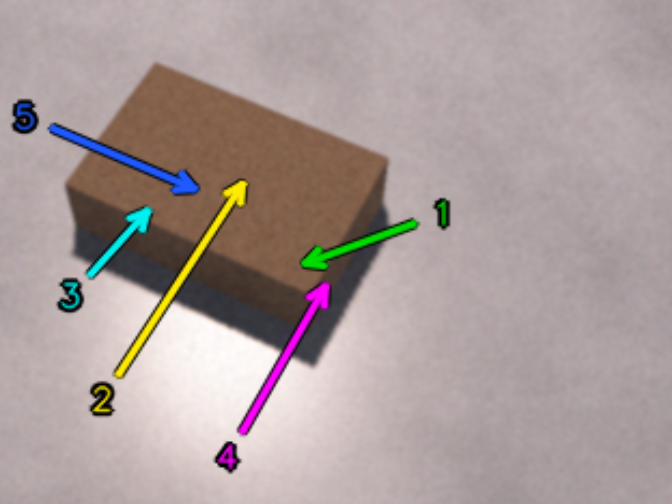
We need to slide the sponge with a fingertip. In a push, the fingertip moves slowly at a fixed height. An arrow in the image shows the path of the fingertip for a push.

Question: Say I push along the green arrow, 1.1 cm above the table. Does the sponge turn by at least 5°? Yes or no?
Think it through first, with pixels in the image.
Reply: The push goes from (413, 223) to (305, 263).
In the image, it goes mostly left.
The center of mass is at (229, 192).
The push's line passes below the center of mass.
Pushing left, below the center of mass, turns it clockwise.
Answer: Yes
